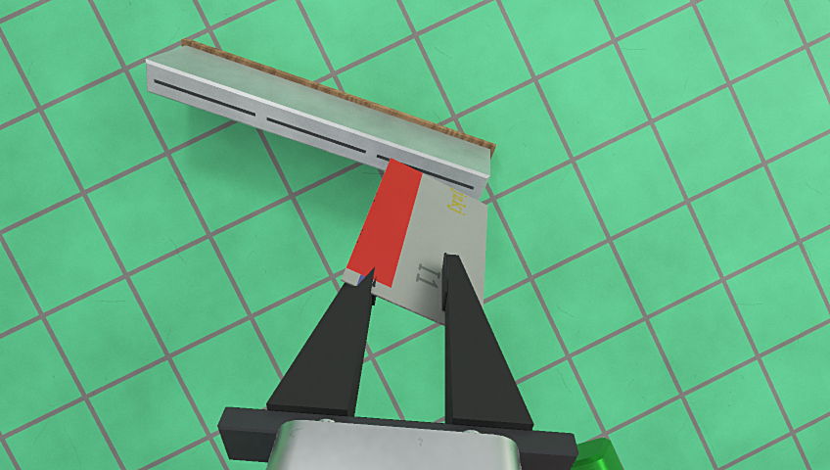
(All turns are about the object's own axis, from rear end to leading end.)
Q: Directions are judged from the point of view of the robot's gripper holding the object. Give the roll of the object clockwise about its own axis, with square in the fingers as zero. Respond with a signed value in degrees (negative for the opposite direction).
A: 22
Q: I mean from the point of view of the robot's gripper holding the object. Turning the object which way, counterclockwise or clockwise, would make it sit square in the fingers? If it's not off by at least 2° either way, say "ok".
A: counterclockwise
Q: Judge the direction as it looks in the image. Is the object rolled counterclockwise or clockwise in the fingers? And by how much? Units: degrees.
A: clockwise, 22°
